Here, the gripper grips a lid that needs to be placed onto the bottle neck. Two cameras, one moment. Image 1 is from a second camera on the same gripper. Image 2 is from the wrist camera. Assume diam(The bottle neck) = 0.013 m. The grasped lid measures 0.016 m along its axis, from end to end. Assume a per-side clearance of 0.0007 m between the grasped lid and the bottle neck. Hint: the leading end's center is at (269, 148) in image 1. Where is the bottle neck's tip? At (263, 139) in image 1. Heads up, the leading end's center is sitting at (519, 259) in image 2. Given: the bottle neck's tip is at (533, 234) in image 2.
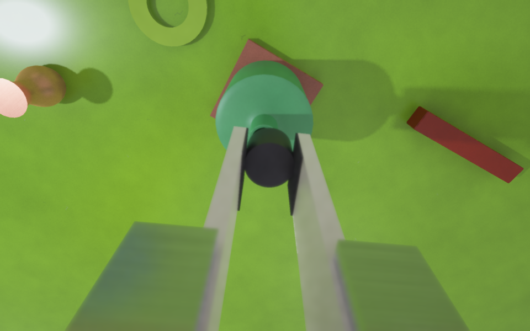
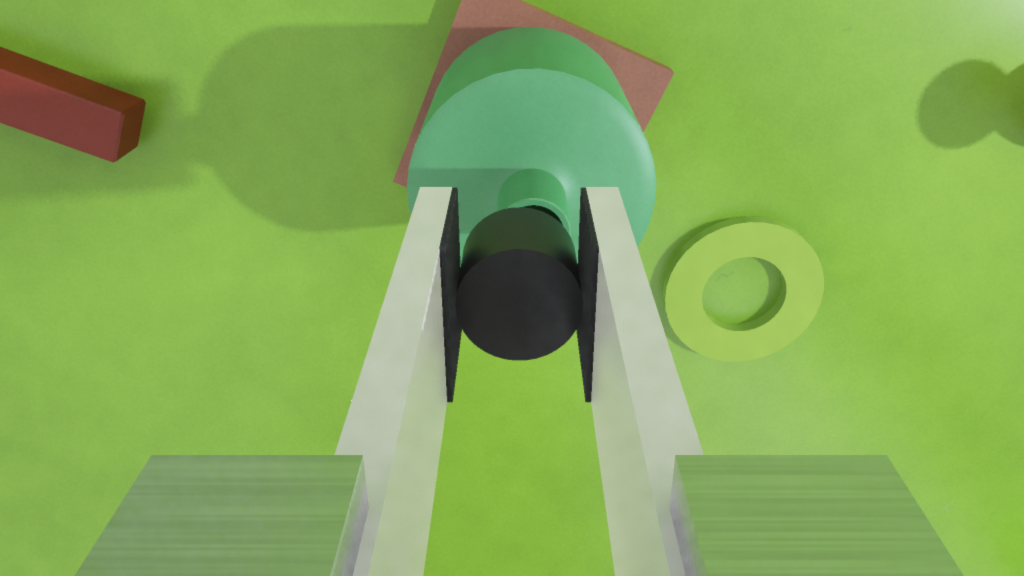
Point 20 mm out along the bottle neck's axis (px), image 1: (263, 158)
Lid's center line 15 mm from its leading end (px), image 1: (269, 165)
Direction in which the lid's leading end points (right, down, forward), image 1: [0.00, -0.46, 0.89]
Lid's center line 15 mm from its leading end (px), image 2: (519, 304)
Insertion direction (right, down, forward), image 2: [0.00, -0.46, 0.89]
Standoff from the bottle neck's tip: 9.9 mm
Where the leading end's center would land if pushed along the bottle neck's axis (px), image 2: (519, 234)
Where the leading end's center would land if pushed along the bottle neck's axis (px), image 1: (269, 139)

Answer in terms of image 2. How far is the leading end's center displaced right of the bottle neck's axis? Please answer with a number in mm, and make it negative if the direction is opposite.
-2.4

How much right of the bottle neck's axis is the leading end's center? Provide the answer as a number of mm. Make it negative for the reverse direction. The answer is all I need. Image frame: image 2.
-2.4

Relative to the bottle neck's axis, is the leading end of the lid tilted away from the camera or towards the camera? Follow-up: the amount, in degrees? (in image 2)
0°

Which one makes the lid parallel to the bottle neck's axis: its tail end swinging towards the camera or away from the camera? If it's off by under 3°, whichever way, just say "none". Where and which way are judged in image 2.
none

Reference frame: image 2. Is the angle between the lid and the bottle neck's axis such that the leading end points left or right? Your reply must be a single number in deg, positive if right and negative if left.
0
